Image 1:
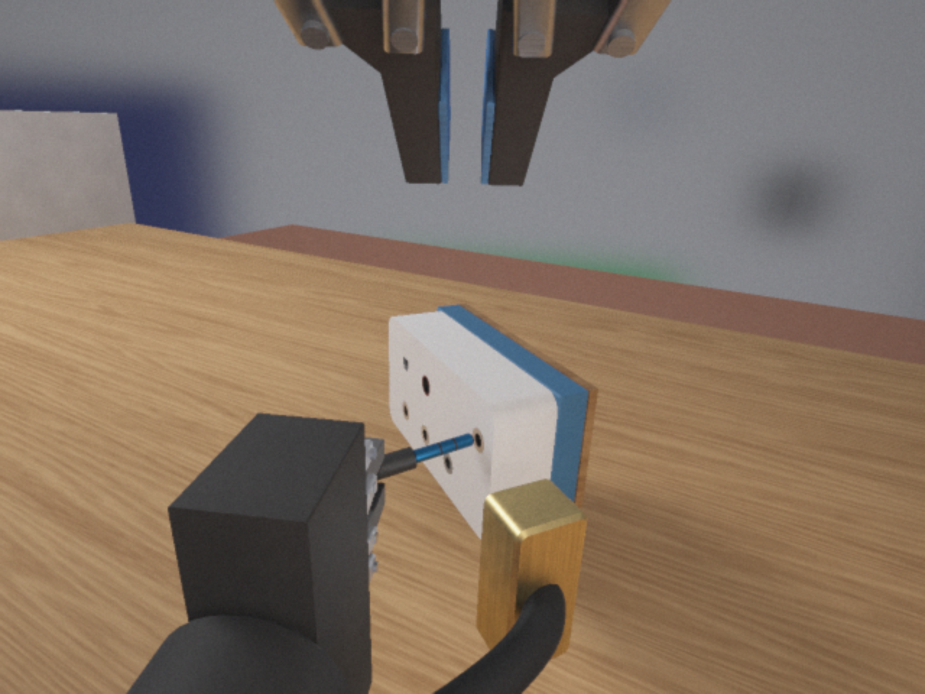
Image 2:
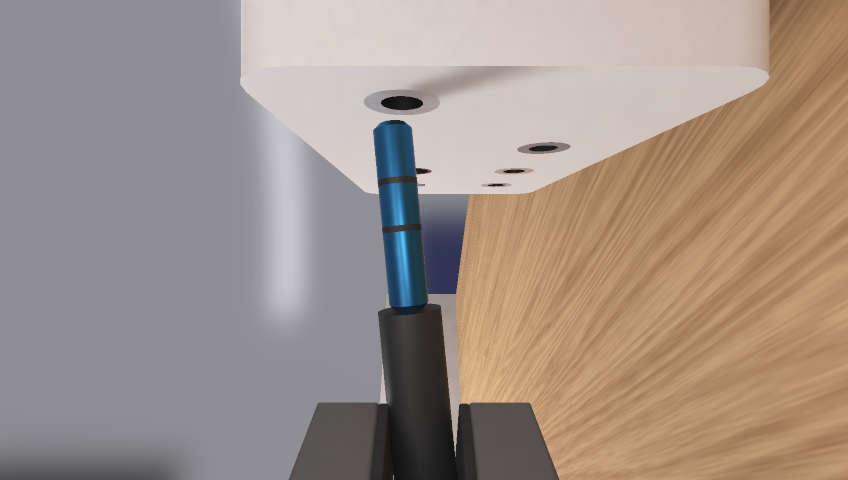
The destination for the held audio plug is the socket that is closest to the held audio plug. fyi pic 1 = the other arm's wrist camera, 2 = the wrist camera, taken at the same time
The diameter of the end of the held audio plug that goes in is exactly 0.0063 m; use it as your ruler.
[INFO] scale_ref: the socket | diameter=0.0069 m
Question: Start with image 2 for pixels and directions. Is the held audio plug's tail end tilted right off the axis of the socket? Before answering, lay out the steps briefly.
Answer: Leading end at (392, 124)
50 mm back along its center line: (421, 432)
If it were straight, that would be at (391, 434)
The difference has a component of 29.3 px right
At about 6.21 px/mm, that's 29.3 / 6.21 = 4.7 mm
Its tail end leans asin(4.7 / 50) = 5° that way, so its leading end points left
Answer: Yes
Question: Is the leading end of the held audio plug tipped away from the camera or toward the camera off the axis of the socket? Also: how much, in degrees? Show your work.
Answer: If it were straight, the held audio plug would be seen about 74° from end-on
It's seen about 74° from end-on
Its tail end leans 74 - 74 = 0°
Answer: 0 deg
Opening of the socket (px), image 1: (478, 440)
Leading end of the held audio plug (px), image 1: (471, 438)
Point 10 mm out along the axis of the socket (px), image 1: (459, 444)
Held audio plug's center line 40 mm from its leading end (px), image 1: (391, 464)
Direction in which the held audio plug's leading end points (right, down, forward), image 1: [0.90, -0.22, 0.38]
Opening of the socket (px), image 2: (402, 103)
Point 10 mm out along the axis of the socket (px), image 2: (402, 165)
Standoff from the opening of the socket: 3.4 mm
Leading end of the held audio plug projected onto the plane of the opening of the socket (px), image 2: (392, 103)
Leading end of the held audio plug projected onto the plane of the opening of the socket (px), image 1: (478, 437)
